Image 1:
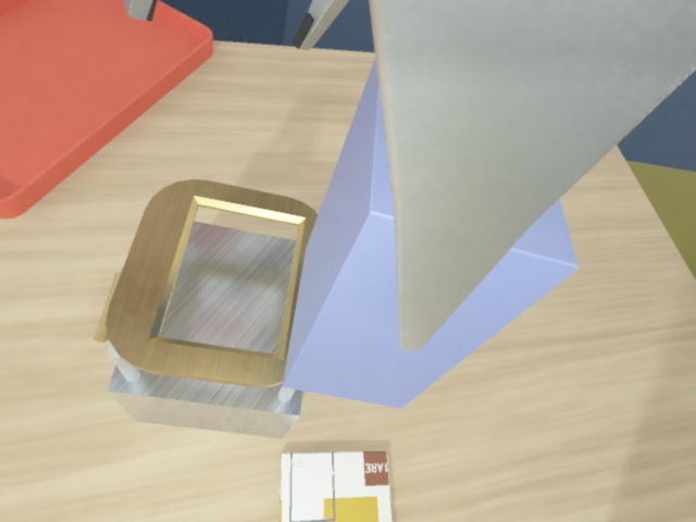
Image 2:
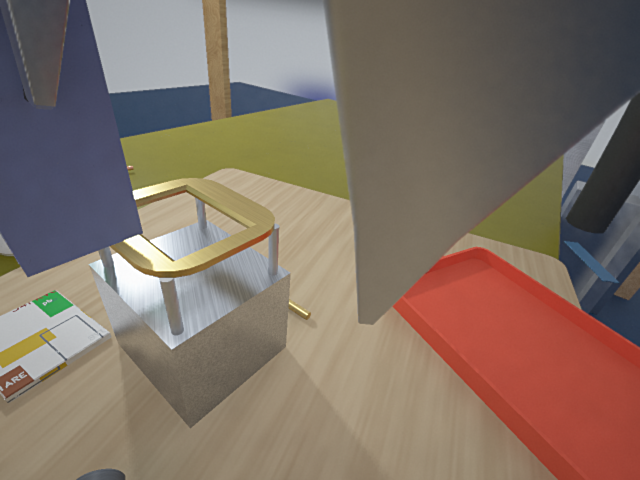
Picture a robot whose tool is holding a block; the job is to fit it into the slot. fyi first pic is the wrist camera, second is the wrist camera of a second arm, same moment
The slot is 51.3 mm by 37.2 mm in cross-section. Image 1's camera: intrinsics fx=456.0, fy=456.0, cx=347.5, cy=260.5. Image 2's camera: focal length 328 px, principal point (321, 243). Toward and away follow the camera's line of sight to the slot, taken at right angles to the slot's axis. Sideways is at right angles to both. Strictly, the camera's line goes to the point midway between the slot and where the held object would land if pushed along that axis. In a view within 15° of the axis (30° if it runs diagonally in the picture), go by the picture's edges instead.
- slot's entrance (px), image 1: (235, 272)
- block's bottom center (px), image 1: (349, 322)
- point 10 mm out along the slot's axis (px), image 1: (236, 258)
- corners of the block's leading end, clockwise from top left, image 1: (305, 248), (402, 271), (400, 409), (281, 387)
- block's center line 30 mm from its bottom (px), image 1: (380, 273)
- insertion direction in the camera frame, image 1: [-0.23, 0.47, 0.85]
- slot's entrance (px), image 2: (181, 216)
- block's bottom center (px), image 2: (62, 219)
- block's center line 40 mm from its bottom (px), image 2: (17, 114)
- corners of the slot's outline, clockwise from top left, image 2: (111, 208), (185, 186), (250, 224), (174, 257)
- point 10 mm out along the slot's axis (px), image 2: (178, 196)
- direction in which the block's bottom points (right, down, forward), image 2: [-0.15, 0.76, 0.63]
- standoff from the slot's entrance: 7 mm
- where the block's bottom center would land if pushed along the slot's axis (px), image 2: (69, 235)
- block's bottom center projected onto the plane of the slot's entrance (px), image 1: (344, 330)

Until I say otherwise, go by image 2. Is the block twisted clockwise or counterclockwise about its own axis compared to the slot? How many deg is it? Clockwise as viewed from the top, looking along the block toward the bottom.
clockwise, 1.7°

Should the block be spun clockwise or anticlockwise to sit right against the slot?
anticlockwise

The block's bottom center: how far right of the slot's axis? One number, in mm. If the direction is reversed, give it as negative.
-42

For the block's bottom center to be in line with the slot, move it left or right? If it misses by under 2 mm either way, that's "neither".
right

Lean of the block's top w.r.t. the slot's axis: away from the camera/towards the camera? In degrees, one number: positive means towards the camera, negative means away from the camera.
6.5

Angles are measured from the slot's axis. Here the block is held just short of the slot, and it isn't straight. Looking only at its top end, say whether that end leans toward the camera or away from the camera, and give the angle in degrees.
Toward the camera, 6.5°

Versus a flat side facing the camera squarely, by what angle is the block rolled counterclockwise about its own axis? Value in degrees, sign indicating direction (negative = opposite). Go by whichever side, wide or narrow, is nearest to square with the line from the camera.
8.3
